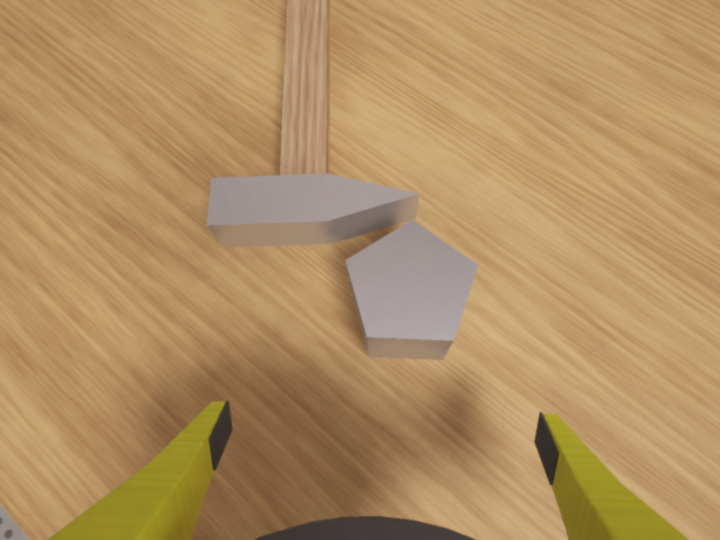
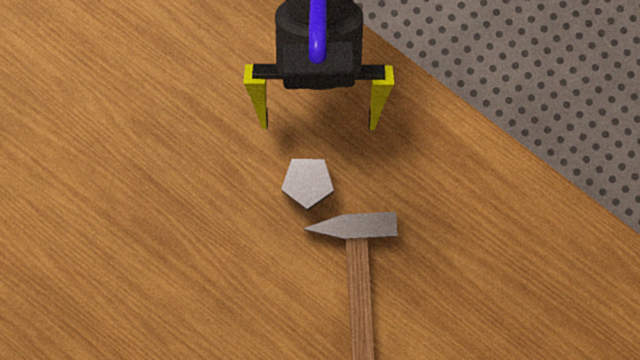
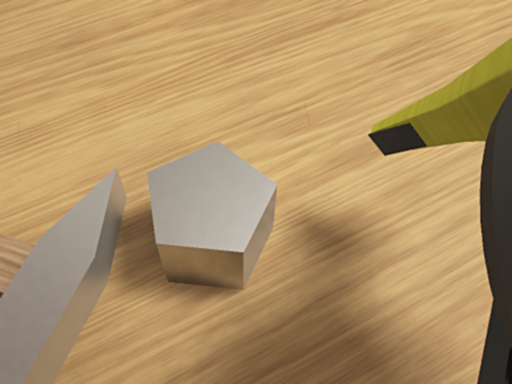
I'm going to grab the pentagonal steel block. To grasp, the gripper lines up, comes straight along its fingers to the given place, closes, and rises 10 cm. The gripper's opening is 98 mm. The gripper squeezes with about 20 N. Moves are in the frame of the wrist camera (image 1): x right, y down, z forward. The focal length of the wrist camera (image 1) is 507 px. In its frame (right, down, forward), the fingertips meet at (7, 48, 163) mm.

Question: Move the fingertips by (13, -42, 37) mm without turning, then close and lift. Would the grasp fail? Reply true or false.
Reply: false

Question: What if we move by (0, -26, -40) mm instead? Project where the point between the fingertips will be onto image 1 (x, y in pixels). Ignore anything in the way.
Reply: (388, 362)

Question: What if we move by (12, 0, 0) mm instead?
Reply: (417, 421)

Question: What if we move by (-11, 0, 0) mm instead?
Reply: (347, 421)
